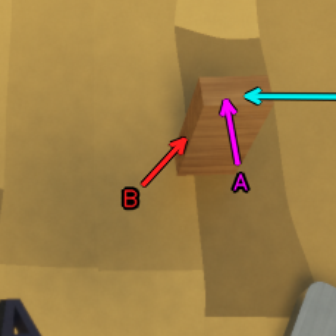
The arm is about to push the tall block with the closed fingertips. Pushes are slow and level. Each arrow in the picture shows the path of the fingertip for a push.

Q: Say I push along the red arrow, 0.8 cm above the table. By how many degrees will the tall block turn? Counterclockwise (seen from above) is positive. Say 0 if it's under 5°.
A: -23
